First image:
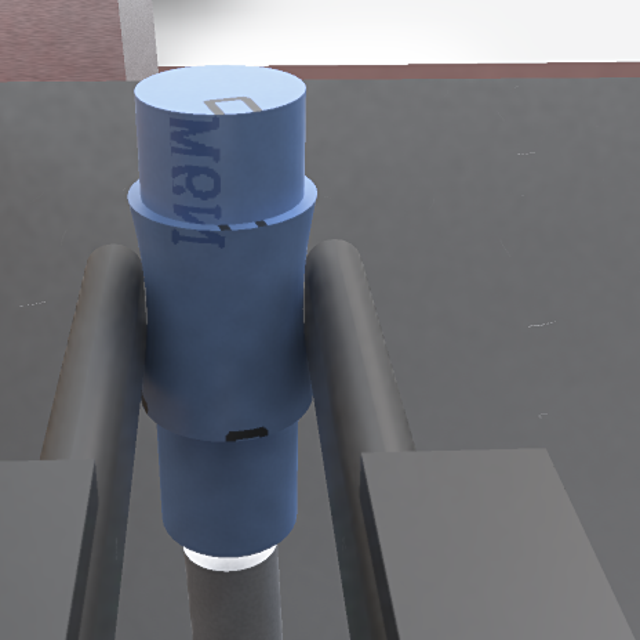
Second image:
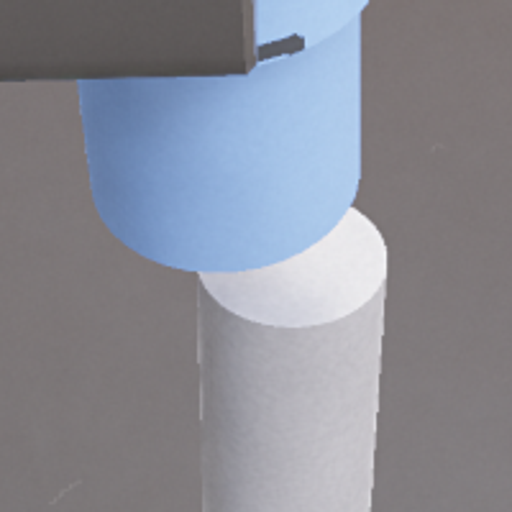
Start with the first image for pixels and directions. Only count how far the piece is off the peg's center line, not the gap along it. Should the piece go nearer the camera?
No
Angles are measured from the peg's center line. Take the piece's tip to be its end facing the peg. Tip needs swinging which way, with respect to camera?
Toward the camera.
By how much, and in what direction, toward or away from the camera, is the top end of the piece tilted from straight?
2° toward the camera
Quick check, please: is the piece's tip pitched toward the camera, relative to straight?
No
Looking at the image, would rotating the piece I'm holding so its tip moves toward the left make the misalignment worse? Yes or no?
Yes
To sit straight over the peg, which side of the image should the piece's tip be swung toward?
Right
